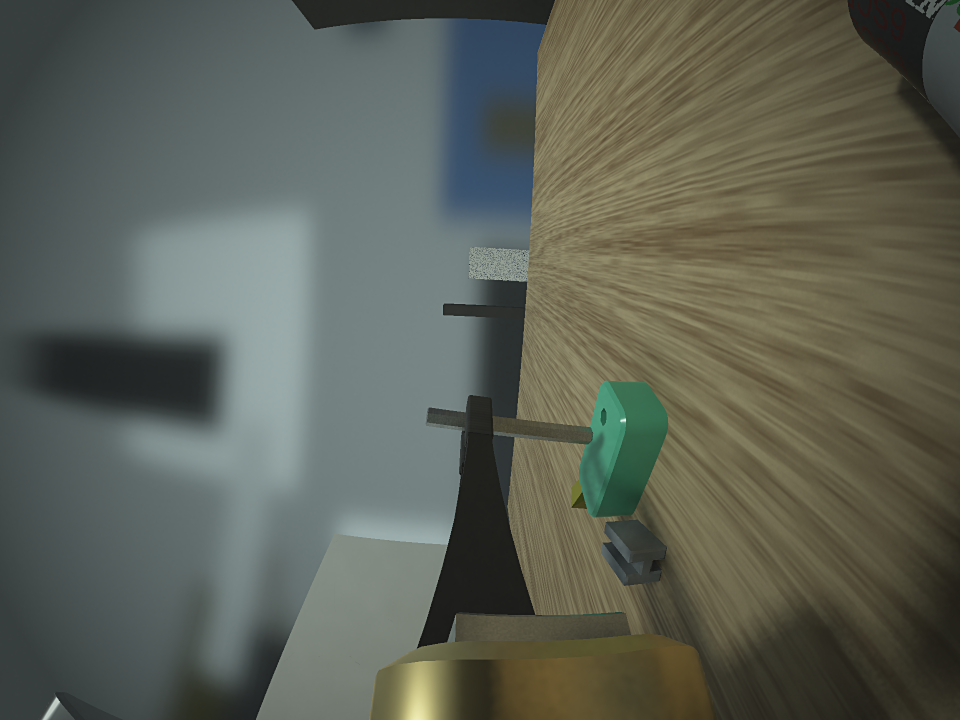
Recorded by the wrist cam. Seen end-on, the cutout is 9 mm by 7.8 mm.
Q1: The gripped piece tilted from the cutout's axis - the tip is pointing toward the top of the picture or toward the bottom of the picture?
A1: Down

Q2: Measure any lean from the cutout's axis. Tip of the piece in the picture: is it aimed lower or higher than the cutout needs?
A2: lower

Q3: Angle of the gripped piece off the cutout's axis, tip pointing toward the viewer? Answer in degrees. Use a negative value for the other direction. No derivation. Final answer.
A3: -4

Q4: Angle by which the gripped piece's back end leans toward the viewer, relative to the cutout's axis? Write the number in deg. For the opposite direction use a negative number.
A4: 4

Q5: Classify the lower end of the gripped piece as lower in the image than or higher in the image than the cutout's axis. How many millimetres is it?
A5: Lower, 9 mm

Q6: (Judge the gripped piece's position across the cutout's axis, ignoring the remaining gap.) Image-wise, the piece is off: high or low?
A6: Low
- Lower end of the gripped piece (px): [590, 436]
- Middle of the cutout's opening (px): [603, 417]
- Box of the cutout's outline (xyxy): [600, 408, 606, 426]
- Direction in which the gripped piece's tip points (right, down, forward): [0.99, 0.14, 0.08]

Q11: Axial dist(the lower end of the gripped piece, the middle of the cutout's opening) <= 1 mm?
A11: No
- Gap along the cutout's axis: 7 mm
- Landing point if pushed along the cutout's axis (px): [603, 436]
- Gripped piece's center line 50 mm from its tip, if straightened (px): [482, 433]
